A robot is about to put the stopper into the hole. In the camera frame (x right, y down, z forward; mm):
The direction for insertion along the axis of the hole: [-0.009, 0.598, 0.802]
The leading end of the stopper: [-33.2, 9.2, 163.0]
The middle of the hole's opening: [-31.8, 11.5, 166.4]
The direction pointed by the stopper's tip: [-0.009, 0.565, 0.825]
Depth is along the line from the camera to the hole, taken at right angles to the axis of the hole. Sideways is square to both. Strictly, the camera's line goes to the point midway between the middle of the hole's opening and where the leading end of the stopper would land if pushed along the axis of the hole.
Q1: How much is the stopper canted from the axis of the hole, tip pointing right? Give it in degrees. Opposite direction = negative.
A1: +1
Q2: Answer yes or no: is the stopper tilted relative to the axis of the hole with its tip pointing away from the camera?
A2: yes
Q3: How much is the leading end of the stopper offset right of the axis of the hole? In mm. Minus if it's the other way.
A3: -1
